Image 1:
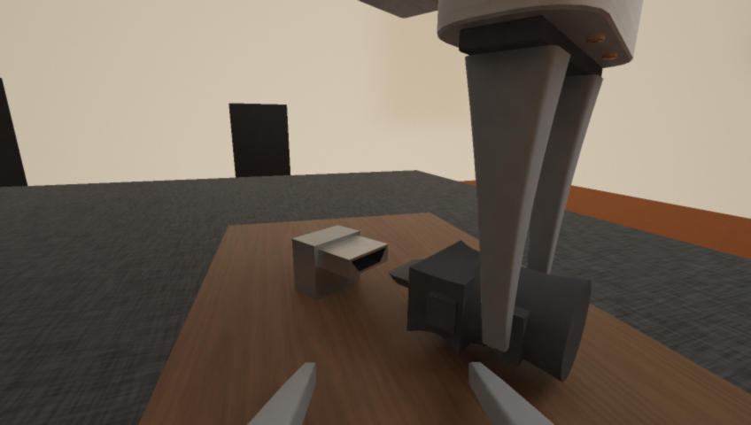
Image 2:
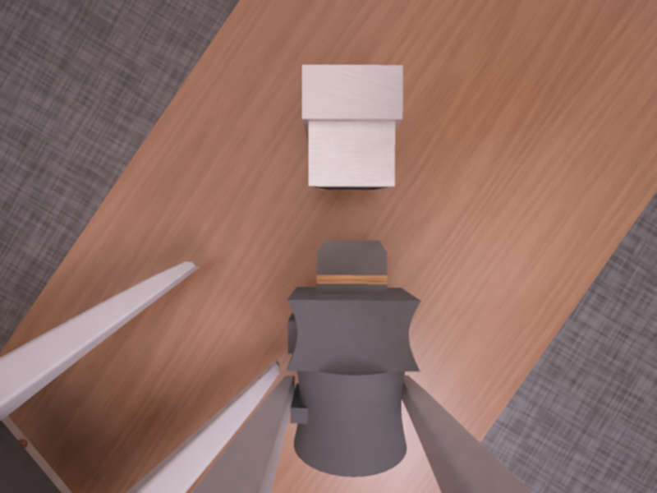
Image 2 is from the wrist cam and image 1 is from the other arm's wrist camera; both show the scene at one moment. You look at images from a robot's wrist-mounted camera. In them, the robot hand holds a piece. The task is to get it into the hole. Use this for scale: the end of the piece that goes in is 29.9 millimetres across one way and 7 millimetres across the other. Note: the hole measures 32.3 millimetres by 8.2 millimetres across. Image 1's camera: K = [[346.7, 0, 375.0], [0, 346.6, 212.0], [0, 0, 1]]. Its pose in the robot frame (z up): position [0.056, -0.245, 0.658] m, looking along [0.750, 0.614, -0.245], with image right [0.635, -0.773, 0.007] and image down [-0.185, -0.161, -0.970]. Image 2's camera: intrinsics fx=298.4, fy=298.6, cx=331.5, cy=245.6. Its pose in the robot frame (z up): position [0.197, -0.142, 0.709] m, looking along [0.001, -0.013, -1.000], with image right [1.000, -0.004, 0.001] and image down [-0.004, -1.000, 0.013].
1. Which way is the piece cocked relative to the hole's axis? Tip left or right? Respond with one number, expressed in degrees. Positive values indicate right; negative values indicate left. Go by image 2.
0
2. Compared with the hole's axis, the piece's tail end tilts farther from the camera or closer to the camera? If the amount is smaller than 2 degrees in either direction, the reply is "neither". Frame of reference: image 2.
neither
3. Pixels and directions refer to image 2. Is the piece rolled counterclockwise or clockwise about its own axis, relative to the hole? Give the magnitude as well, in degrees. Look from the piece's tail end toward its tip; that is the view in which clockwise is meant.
0 degrees
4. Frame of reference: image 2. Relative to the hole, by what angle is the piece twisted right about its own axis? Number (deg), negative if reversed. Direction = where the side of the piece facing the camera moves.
0
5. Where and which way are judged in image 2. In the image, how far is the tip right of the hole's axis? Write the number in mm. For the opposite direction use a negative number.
0
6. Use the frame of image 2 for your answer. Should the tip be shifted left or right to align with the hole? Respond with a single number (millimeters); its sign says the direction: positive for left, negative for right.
0
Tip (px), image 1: (400, 270)
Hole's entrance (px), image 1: (369, 260)
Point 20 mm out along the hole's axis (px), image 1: (396, 269)
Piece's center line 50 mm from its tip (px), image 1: (485, 298)
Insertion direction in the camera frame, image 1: [-0.77, -0.16, 0.62]
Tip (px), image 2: (351, 240)
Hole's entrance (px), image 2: (350, 188)
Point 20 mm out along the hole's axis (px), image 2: (350, 234)
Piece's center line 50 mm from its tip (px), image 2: (350, 354)
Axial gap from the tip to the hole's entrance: 23 mm
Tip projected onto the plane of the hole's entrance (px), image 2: (351, 188)
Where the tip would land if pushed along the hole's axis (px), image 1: (370, 260)
